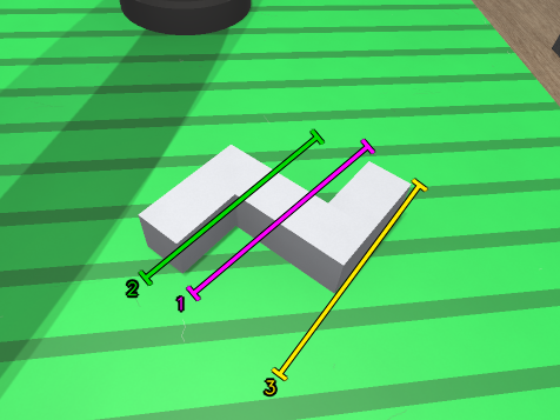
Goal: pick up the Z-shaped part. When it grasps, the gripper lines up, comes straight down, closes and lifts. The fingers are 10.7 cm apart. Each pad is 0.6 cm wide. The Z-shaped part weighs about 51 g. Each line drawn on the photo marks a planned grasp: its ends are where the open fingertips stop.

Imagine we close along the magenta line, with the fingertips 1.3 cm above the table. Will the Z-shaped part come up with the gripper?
Yes
